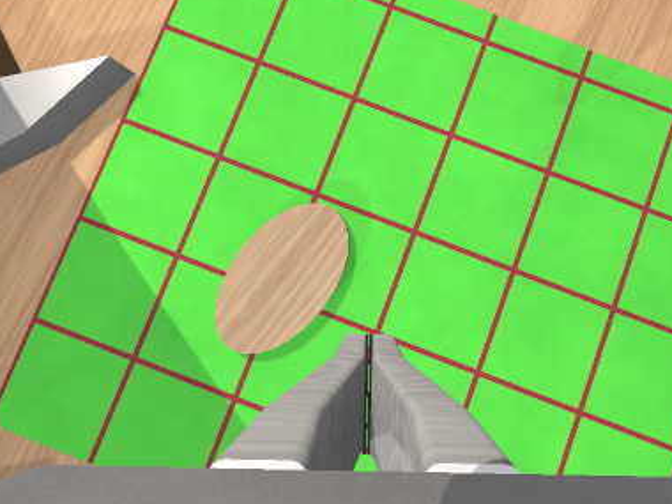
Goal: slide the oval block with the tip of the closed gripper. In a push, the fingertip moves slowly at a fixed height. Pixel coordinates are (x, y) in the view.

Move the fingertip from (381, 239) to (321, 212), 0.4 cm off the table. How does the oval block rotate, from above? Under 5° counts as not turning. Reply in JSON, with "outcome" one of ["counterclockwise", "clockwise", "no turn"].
{"outcome": "counterclockwise"}
